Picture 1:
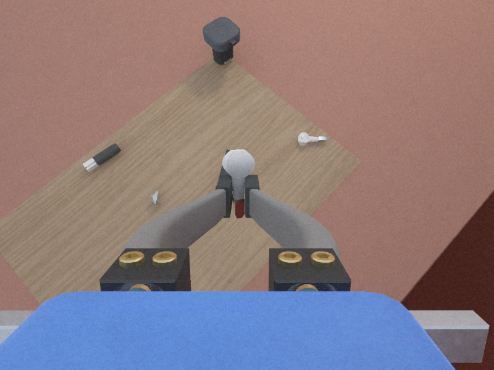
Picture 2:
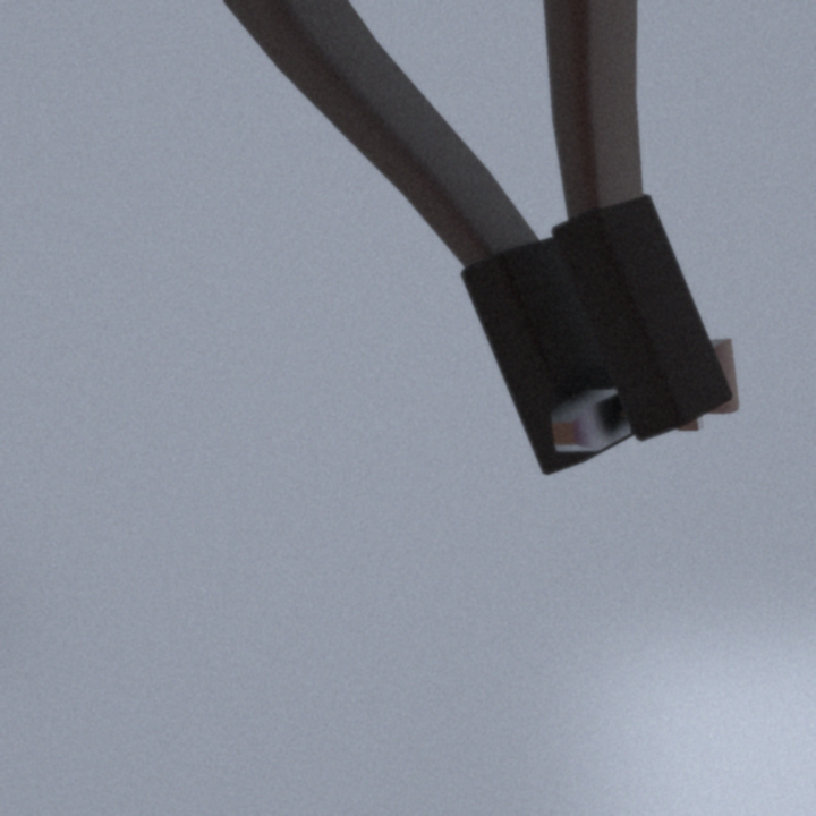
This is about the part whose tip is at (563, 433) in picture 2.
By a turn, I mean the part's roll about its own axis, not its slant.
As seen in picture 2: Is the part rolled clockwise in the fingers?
Yes
